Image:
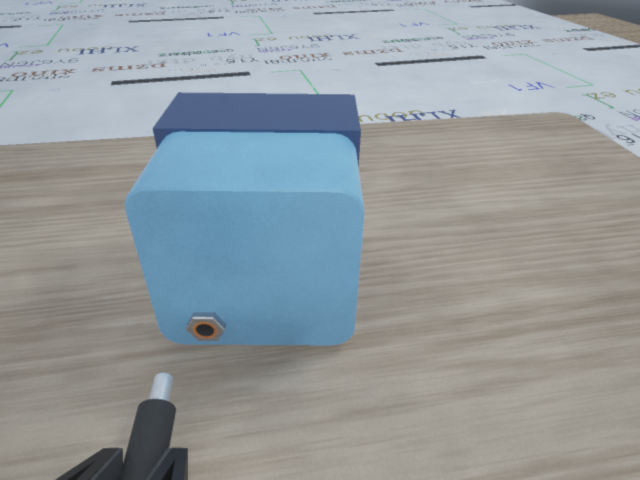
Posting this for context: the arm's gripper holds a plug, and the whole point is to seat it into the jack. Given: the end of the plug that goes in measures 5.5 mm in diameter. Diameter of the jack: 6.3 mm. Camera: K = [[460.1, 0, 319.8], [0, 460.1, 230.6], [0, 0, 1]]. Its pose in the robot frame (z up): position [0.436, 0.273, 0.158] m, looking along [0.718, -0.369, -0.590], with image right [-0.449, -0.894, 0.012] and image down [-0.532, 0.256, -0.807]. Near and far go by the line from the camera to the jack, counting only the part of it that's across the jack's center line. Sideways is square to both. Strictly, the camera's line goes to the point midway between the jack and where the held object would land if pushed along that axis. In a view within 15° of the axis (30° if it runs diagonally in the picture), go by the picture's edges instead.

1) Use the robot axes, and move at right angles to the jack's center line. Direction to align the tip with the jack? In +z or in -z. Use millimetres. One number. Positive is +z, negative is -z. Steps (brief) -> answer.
Move right ≈ 8.1 mm, along [-0.42, -0.84, -0.33]
Move away from the camera ≈ -2.5 mm, along [0.15, 0.30, -0.94]
z: 8.1 × -0.33 + -2.5 × -0.94 = -0.3 mm
=> -0.3
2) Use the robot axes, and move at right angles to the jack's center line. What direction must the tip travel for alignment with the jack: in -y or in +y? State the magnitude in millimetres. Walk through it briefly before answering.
Move right ≈ 8.1 mm, along [-0.42, -0.84, -0.33]
Move away from the camera ≈ -2.5 mm, along [0.15, 0.30, -0.94]
y: 8.1 × -0.84 + -2.5 × 0.3 = -7.6 mm
=> -y, 7.6 mm
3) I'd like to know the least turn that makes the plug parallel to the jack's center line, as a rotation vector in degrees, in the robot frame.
[0, 0, -5]
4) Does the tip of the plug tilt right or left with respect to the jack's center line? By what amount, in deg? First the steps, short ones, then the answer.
Tip at [164, 376]
20 mm back along its center line: [150, 440]
If it were straight, that would be at [143, 440]
The difference has a component of 6.3 px right
At about 3.88 px/mm, that's 6.3 / 3.88 = 1.6 mm
Its rear end leans asin(1.6 / 20) = 5° that way, so its tip points left
=> Left, 5°
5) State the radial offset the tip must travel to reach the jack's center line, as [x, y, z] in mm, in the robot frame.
[-3.8, -7.6, -0.3]
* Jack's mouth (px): [205, 330]
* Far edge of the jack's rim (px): [203, 336]
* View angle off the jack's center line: 50°
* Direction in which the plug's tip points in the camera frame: [-0.08, -0.59, 0.80]
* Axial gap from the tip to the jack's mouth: 18.6 mm
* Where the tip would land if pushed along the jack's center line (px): [179, 329]
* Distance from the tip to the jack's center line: 8.5 mm
